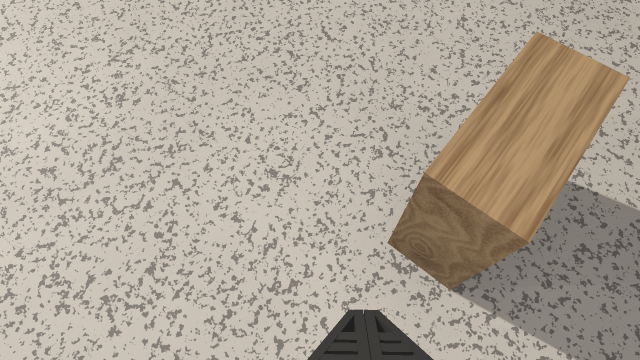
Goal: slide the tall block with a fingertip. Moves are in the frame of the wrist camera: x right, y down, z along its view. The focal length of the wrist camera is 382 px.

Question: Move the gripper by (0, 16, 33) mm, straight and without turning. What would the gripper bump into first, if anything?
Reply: Nothing

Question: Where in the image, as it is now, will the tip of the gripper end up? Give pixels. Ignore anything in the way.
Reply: (352, 331)

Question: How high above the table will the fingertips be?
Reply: 15 mm

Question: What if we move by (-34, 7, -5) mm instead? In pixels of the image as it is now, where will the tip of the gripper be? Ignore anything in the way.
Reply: (223, 355)

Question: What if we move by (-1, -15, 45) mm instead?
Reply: (346, 234)

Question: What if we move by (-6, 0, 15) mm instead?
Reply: (337, 302)
